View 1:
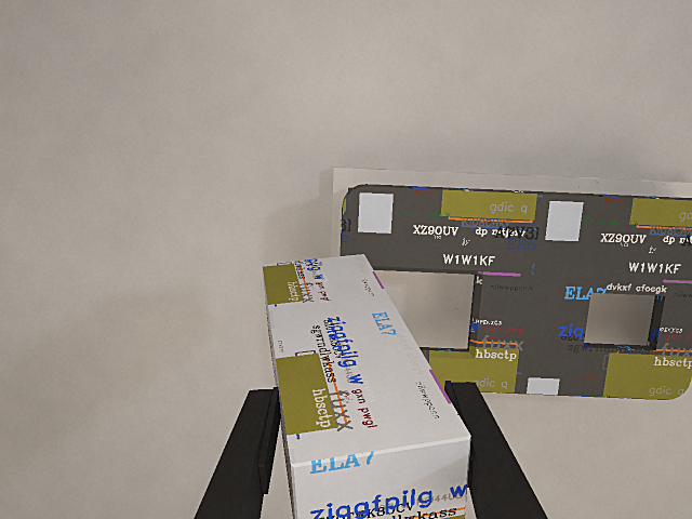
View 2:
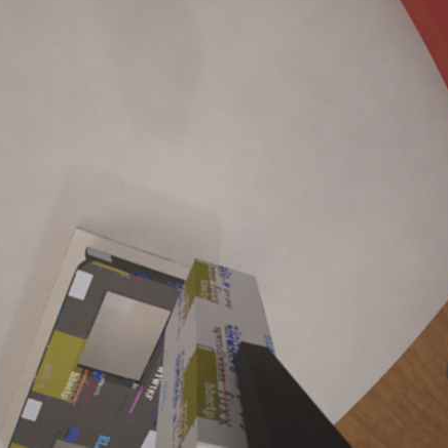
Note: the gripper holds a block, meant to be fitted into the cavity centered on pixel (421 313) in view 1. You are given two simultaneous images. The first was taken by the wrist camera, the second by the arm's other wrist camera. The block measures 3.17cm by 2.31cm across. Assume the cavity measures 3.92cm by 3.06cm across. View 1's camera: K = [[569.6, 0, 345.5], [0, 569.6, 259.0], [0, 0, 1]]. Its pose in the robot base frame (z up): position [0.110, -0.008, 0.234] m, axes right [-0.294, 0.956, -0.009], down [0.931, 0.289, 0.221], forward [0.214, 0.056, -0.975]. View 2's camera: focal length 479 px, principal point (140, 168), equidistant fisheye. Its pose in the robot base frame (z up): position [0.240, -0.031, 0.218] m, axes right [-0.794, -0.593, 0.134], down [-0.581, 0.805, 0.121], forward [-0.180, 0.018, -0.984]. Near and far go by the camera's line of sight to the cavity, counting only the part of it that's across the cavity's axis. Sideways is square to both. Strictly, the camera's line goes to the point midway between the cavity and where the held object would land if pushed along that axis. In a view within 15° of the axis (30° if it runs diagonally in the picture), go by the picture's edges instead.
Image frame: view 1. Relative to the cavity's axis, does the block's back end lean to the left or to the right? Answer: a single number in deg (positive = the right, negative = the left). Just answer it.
10
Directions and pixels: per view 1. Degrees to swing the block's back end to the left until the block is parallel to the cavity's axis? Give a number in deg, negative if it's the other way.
10
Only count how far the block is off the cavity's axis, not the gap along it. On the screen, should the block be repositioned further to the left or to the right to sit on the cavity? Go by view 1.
It should be repositioned further to the right.
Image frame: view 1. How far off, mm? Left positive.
35.0 mm
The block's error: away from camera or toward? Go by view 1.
Toward the camera.
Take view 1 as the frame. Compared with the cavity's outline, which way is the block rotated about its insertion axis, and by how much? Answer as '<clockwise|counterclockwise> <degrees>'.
counterclockwise 5
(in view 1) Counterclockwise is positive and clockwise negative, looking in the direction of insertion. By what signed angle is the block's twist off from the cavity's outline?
+5°
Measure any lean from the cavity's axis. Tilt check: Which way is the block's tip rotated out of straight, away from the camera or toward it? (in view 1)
The tip is rotated 11° toward the camera.
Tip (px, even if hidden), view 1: (315, 292)
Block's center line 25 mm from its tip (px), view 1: (328, 331)
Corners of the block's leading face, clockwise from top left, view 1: (263, 264), (362, 255), (363, 317), (269, 328)
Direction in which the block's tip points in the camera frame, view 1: [-0.19, -0.38, 0.91]
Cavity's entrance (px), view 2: (124, 342)
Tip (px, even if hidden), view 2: (209, 303)
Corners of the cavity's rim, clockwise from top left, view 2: (107, 293), (174, 314), (140, 386), (76, 368)
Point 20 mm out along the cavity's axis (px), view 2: (130, 365)
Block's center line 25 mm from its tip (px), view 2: (212, 341)
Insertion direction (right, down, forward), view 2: [-0.13, -0.12, 0.98]
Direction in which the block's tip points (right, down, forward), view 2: [0.09, -0.25, 0.96]
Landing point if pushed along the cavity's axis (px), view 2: (190, 276)
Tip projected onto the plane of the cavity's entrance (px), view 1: (320, 269)
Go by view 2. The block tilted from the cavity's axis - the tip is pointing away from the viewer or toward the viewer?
Toward
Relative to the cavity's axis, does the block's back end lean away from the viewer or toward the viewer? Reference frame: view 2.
Away
